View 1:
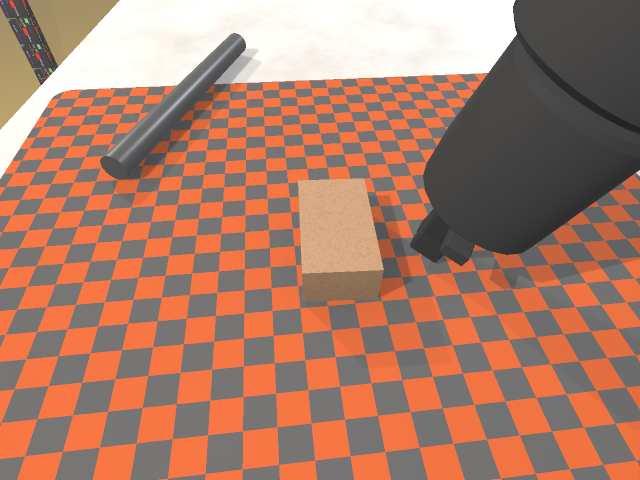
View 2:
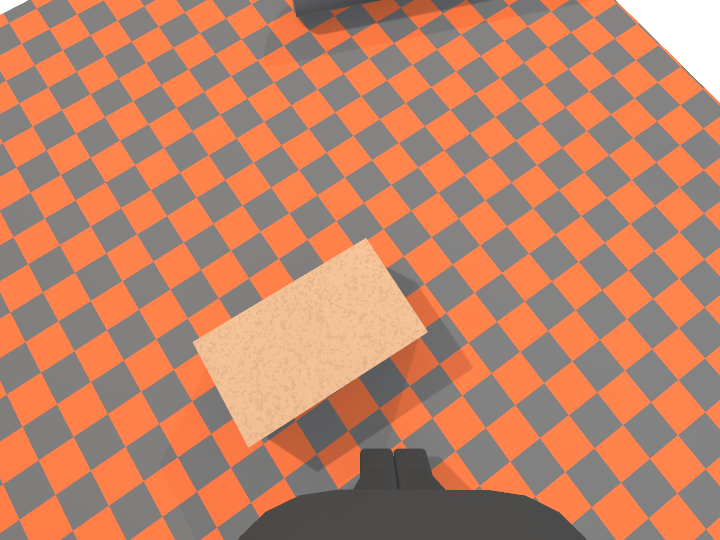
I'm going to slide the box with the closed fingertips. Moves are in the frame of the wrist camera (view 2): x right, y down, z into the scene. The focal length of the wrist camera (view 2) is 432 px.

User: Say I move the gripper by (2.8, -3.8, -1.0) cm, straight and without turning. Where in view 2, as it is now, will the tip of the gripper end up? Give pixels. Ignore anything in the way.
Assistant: (488, 360)

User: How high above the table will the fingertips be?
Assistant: 2.3 cm

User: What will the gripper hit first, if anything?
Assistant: Nothing
